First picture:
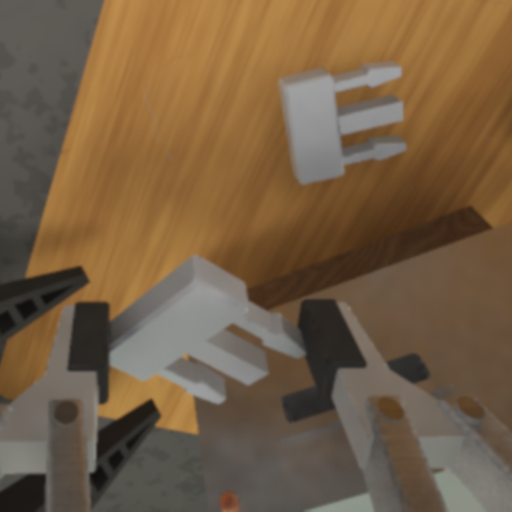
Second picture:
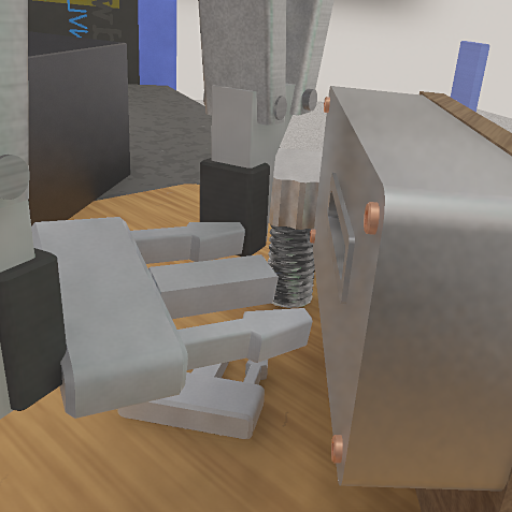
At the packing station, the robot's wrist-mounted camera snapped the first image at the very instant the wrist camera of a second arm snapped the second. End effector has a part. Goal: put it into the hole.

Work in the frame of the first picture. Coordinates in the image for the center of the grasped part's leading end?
[258, 368]
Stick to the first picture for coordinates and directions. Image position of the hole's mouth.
[352, 387]
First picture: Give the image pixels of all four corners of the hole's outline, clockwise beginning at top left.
[279, 397], [417, 351], [432, 377], [287, 424]
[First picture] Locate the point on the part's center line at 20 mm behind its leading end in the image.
[197, 336]
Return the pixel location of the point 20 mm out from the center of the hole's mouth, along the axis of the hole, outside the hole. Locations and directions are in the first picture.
[327, 336]
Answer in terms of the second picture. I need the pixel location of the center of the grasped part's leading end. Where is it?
[269, 278]
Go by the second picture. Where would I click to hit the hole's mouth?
[335, 229]
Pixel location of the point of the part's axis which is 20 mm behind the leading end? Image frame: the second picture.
[159, 293]
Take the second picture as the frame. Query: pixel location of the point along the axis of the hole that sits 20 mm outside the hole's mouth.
[240, 221]
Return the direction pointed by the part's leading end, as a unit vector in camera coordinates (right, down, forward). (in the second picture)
[0.86, -0.10, 0.51]
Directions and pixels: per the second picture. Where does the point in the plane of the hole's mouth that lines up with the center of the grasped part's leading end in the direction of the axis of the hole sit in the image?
[341, 283]
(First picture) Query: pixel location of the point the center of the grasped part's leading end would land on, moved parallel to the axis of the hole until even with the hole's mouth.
[276, 400]
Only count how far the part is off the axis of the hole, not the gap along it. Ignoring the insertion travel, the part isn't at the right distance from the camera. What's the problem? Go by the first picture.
It's too far from the camera.
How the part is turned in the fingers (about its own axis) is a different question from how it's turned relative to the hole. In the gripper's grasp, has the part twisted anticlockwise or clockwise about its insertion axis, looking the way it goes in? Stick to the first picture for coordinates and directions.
Clockwise
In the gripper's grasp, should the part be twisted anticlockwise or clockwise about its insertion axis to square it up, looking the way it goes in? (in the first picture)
Anticlockwise
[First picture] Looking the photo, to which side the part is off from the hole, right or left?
Left
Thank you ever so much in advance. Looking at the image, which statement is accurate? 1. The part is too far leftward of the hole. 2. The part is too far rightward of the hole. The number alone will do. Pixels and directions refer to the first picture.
1
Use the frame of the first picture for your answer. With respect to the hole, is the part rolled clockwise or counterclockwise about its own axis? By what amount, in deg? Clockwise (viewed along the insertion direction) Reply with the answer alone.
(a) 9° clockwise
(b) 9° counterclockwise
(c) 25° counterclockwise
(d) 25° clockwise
a
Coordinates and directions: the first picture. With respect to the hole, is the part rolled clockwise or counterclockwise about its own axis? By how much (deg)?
9° clockwise
